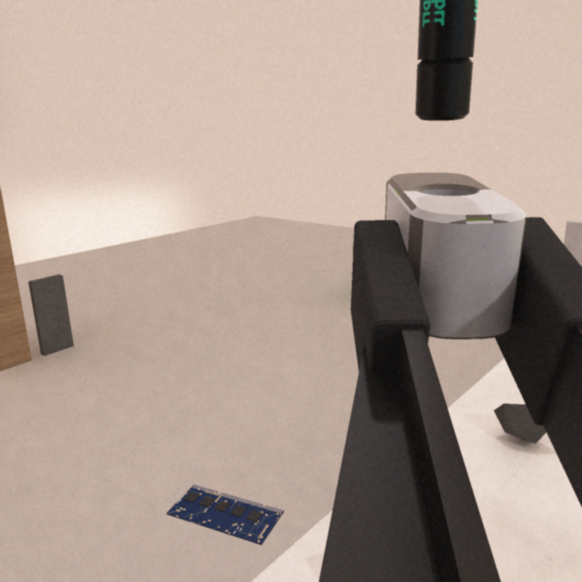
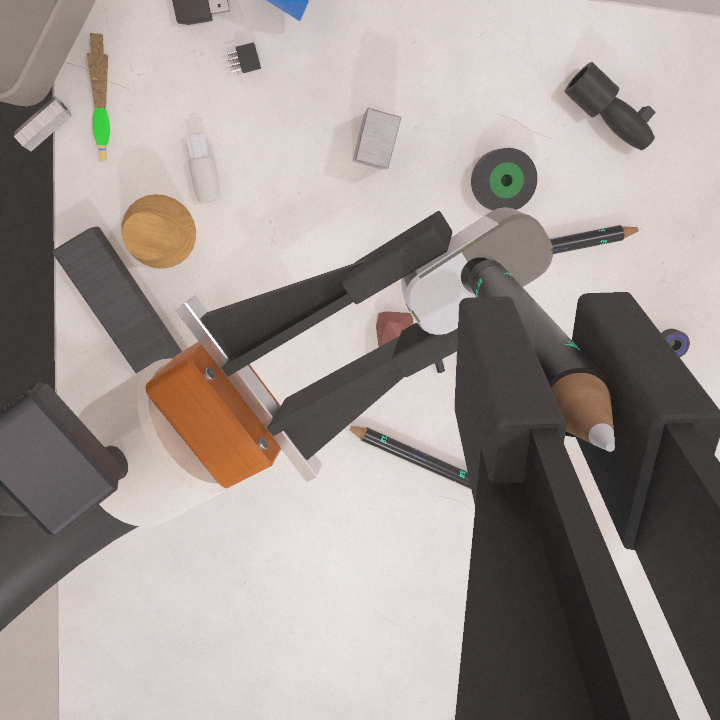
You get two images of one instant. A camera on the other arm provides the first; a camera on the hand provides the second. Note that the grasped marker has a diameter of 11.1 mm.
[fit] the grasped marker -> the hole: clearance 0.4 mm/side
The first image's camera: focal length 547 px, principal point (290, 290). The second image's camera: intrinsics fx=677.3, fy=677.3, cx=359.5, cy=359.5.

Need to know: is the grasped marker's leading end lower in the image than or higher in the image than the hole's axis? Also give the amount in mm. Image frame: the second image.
higher, 2.3 mm
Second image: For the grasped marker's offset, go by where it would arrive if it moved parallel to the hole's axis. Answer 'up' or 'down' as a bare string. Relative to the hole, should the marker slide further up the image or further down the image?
down
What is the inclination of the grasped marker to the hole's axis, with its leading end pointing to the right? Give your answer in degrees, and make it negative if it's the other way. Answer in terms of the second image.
3
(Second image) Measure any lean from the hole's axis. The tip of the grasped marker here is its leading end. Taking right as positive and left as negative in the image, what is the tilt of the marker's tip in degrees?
3°
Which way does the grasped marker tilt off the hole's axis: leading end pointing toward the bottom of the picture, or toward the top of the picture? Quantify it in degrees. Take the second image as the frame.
0 degrees
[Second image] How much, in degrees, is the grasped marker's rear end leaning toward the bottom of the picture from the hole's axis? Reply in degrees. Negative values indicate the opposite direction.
0
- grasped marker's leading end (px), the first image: (441, 118)
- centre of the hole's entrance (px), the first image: (447, 189)
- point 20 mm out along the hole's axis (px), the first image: (454, 93)
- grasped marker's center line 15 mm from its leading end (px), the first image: (446, 41)
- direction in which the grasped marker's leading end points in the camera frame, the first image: [0.05, 0.92, 0.40]
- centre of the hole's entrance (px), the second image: (480, 276)
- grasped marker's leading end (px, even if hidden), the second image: (487, 278)
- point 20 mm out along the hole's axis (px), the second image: (491, 289)
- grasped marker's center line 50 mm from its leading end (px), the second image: (517, 319)
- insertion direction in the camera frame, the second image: [0.00, -0.30, 0.95]
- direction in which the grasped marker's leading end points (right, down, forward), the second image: [0.05, -0.30, 0.95]
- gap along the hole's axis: 15.1 mm
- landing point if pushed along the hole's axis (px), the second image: (479, 269)
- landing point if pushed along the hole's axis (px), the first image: (436, 189)
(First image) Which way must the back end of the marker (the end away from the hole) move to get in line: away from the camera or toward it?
Away from the camera
